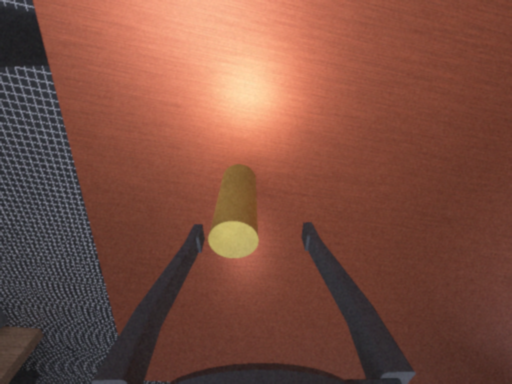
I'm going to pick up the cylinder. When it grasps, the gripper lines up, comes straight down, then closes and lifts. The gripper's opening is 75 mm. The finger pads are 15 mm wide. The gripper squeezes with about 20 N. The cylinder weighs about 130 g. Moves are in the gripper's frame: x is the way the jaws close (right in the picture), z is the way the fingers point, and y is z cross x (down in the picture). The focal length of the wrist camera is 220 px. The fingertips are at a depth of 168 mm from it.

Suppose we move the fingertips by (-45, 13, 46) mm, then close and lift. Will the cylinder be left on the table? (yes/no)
yes
